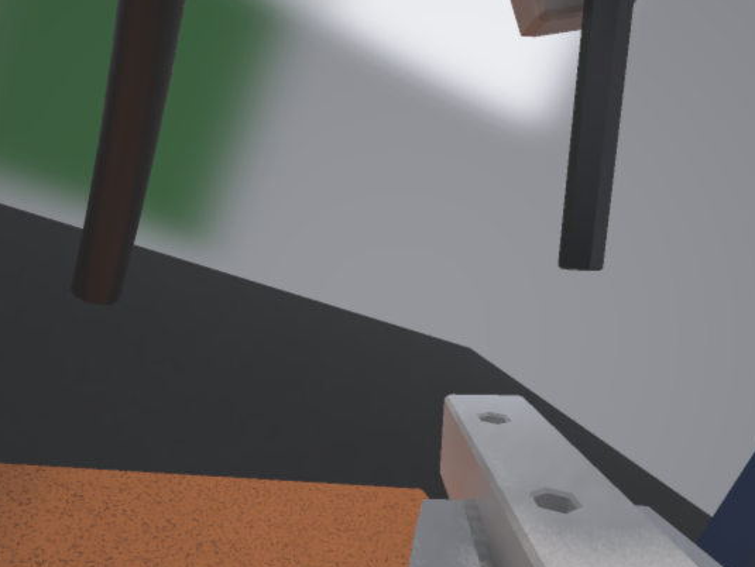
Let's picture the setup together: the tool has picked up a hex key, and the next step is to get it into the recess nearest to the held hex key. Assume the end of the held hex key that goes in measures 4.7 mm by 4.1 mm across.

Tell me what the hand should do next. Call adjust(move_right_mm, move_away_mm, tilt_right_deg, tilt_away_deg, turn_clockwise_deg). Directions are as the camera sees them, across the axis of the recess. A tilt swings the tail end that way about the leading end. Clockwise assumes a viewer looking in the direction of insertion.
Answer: adjust(0.0, 0.0, 0, 0, 0)
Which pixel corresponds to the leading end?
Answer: (579, 269)
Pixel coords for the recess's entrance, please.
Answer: (555, 499)
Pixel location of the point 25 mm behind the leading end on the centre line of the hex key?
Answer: (606, 20)
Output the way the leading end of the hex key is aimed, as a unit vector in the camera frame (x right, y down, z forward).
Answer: [-0.04, 0.98, 0.18]
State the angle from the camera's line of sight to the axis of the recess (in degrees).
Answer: 63°
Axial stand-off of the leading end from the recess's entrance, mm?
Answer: 27 mm
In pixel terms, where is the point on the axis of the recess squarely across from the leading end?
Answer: (579, 269)
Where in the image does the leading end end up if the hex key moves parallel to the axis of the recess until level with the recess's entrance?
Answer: (555, 499)
